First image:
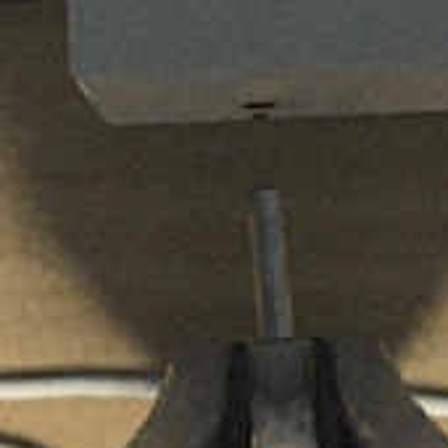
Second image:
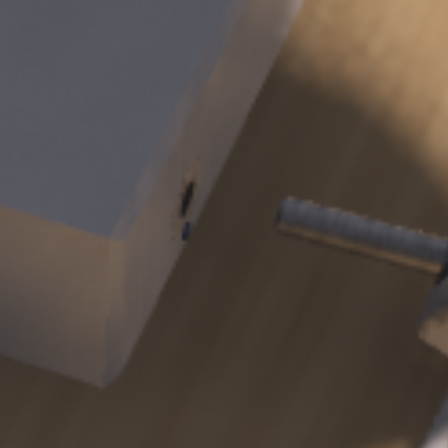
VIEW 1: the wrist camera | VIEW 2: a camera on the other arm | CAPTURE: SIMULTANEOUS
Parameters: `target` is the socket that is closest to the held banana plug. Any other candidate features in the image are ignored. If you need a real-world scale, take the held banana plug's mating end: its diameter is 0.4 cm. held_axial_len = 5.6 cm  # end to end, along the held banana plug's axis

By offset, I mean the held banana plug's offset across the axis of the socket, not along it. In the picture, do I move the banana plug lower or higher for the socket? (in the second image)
Move it lower in the picture.
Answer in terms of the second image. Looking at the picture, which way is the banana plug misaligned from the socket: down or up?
Up
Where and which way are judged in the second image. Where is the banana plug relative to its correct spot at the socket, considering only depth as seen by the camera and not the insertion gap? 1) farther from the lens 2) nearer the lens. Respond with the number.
2
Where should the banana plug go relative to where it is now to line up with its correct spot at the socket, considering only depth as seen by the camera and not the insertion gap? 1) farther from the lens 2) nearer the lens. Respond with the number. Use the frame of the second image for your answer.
1
